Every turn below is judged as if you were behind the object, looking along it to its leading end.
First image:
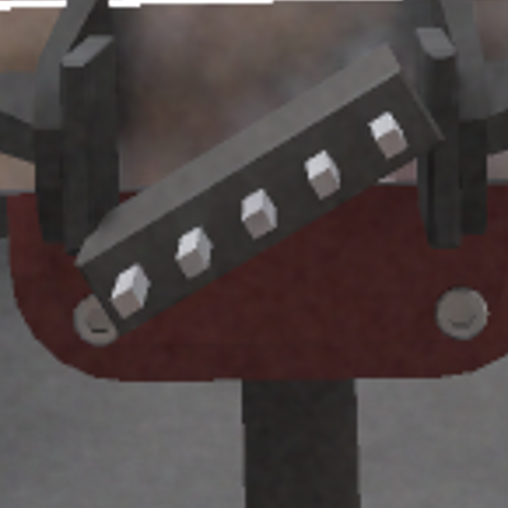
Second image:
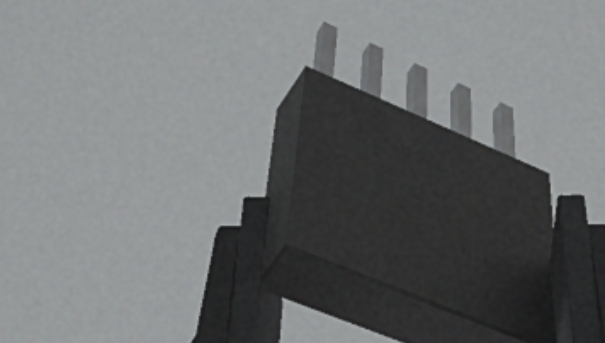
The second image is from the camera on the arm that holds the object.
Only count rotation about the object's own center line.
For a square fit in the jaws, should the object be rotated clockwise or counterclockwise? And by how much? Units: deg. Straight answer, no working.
30° counterclockwise
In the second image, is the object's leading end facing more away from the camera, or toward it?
away
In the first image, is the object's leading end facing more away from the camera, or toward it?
toward
